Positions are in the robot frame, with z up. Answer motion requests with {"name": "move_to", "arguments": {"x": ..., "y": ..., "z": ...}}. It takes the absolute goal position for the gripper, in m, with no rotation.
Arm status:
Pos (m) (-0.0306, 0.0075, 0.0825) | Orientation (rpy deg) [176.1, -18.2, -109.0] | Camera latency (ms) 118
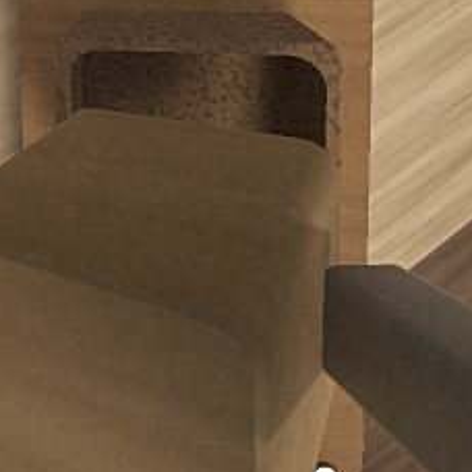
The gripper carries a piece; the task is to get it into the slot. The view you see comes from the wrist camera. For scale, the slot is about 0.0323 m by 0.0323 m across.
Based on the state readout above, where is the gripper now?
(-0.0306, 0.0075, 0.0825)
